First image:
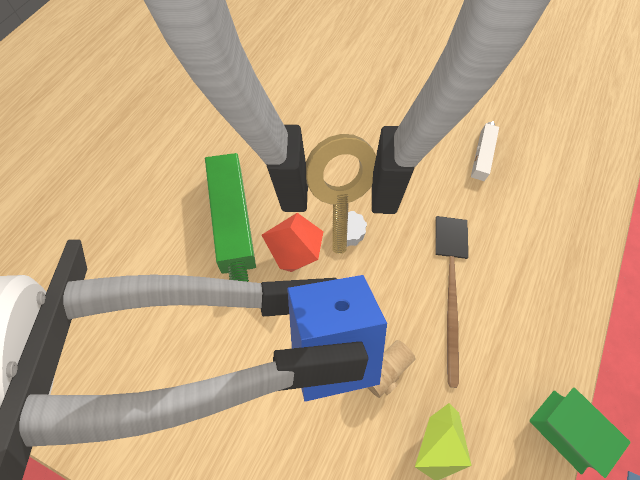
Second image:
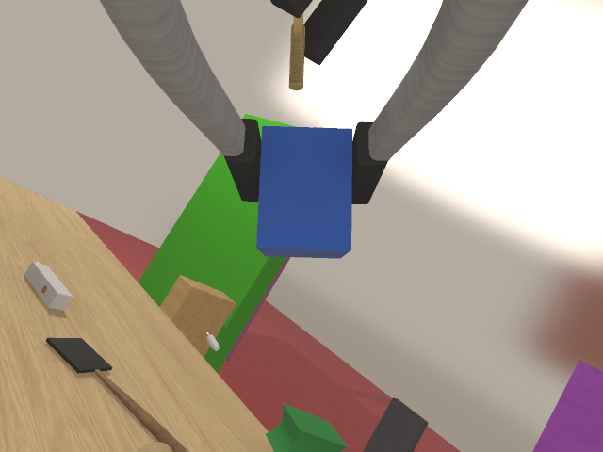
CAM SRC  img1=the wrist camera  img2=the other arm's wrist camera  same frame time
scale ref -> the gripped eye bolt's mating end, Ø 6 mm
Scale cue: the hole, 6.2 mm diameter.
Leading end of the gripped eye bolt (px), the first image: (339, 249)
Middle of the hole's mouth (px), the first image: (341, 305)
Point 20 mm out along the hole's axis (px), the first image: (342, 269)
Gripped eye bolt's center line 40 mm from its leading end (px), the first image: (342, 159)
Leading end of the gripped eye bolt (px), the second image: (296, 87)
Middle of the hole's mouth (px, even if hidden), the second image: (309, 147)
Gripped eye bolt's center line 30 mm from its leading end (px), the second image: (298, 20)
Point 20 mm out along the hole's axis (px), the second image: (310, 100)
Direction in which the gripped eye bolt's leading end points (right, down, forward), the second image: [-0.03, 0.98, -0.17]
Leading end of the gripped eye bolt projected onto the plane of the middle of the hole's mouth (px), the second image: (294, 147)
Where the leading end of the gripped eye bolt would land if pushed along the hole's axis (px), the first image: (338, 295)
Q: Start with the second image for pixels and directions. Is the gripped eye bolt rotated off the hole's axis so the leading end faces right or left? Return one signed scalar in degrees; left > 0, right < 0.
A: 0
